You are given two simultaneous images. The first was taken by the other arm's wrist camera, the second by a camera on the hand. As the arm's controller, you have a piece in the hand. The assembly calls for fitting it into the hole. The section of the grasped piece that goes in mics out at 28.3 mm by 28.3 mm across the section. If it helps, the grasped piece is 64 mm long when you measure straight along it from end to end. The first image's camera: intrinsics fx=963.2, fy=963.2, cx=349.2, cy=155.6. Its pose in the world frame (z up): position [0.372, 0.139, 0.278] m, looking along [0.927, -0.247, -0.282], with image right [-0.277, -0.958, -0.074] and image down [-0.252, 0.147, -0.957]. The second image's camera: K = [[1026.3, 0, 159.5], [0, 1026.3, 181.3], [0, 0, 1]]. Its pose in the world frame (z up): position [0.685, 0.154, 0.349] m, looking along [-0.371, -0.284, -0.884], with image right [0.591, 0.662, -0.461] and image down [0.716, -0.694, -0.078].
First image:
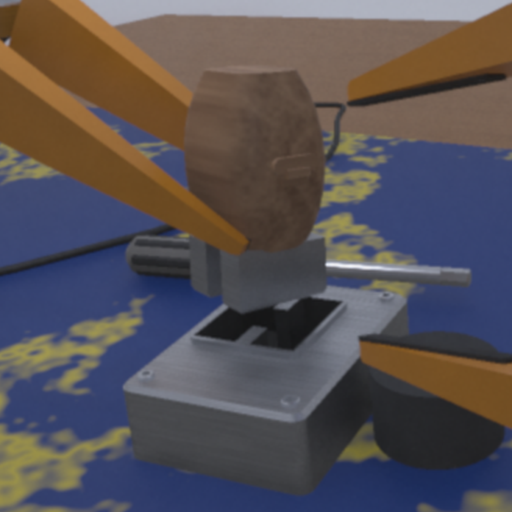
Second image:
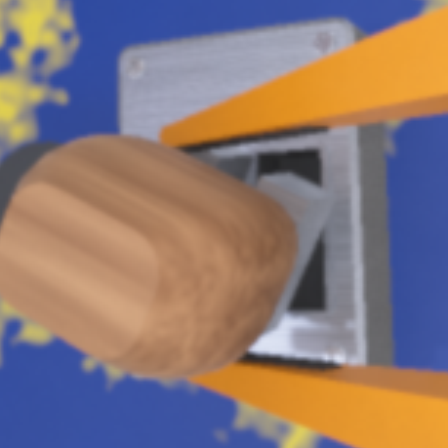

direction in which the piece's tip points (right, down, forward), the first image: [0.02, 0.98, 0.17]
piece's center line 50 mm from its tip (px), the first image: (251, 119)
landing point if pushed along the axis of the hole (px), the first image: (261, 316)
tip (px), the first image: (258, 291)
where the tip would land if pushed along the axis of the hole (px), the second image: (261, 231)

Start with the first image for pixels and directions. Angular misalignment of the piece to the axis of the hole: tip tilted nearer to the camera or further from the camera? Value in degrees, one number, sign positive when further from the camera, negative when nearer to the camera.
-6.0
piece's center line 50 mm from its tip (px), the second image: (120, 258)

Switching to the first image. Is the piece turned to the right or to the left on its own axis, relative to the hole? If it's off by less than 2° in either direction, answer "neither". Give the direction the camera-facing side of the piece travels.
left

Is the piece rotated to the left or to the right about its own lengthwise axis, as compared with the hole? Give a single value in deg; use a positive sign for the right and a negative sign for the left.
-28.4

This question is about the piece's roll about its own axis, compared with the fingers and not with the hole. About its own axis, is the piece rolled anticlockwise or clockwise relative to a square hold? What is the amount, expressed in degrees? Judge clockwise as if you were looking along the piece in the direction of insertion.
clockwise, 28.5°
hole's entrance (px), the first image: (270, 317)

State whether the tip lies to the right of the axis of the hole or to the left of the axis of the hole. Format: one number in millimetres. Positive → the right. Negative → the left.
-3
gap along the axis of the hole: 8 mm
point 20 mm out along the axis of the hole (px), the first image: (263, 253)
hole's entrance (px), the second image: (247, 232)
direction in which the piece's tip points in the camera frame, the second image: [0.46, -0.05, 0.89]
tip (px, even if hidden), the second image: (245, 229)
